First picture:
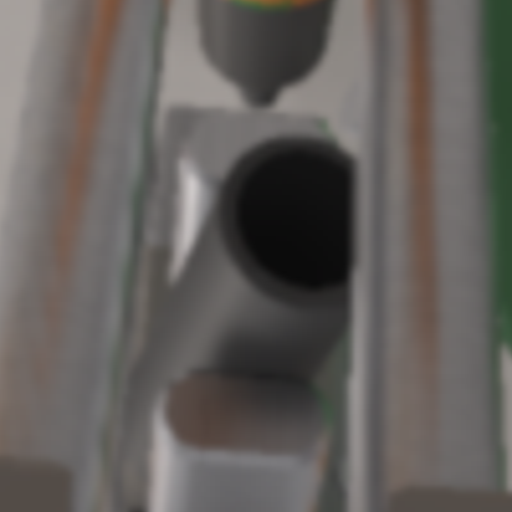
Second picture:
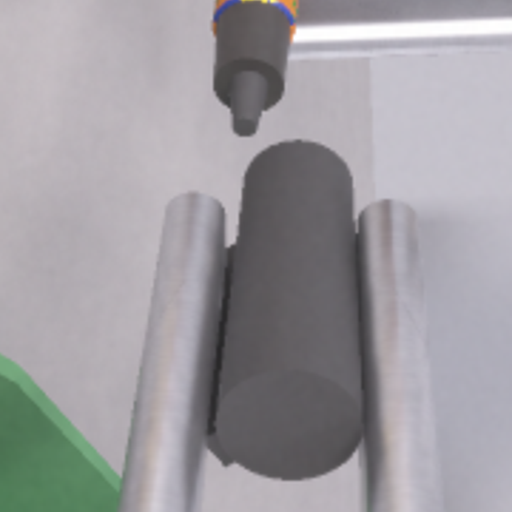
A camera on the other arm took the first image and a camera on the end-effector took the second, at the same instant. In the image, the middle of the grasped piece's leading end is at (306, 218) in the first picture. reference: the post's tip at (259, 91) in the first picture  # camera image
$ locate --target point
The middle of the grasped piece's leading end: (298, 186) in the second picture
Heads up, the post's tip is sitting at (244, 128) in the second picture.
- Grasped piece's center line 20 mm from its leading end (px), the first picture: (249, 321)
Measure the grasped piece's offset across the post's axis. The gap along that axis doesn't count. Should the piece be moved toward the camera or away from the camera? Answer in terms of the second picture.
toward the camera
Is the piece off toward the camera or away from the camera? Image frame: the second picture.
away from the camera
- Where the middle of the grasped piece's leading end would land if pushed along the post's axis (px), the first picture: (310, 181)
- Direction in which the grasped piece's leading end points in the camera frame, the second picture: [0.02, -0.44, 0.90]
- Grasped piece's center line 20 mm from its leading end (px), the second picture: (294, 281)
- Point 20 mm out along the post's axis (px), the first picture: (251, 209)
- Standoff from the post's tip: 6 mm
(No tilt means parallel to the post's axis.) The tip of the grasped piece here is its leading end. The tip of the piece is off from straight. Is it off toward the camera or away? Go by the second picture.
away
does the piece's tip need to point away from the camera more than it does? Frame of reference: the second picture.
no
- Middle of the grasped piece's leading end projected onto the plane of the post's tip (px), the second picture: (299, 154)
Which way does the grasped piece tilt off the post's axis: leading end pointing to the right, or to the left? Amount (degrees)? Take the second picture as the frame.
1° right
